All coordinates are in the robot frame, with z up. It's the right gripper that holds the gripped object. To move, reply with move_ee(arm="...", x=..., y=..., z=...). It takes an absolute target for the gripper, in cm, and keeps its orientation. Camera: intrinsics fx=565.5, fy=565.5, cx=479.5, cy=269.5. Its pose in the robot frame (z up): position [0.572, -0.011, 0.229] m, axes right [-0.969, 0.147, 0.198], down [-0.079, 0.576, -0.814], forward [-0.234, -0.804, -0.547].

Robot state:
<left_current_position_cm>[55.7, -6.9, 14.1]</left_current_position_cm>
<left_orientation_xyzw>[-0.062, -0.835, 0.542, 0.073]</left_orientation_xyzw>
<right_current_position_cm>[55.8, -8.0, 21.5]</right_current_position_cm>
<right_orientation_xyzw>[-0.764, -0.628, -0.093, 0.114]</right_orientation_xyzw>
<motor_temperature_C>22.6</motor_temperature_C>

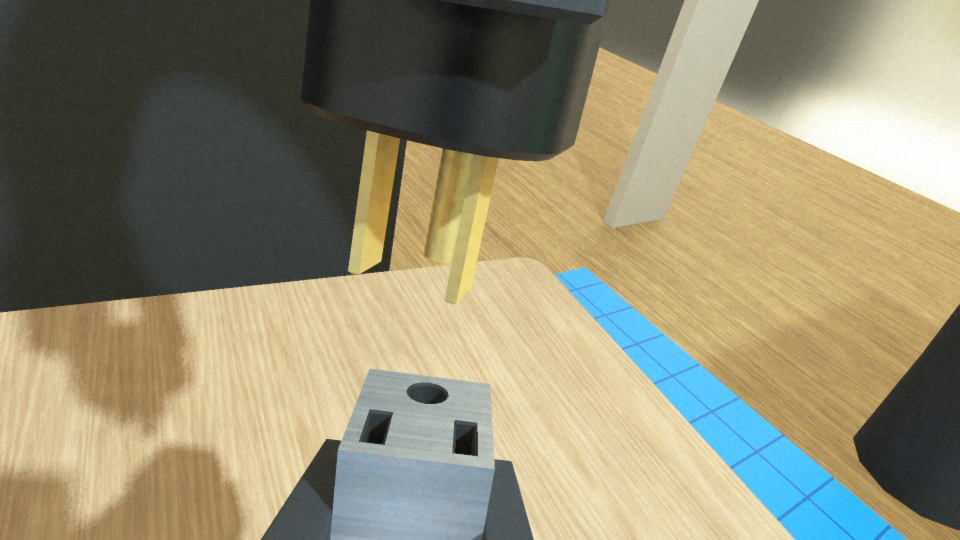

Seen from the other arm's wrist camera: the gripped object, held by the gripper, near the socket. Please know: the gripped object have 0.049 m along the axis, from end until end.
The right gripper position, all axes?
[55.8, -8.0, 21.5]
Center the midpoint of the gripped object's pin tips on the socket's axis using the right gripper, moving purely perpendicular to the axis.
move_ee(arm="right", x=55.5, y=-8.2, z=21.4)
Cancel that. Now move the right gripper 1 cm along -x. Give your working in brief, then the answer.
Now at [55.8, -8.0, 21.5]
Move by [-1.0, 0.0, 0.0]
x: 55.8 - 1.0 = 54.8
y: -8.0 + 0.0 = -8.0
z: 21.5 + 0.0 = 21.5
Final answer: move_ee(arm="right", x=54.8, y=-8.0, z=21.5)
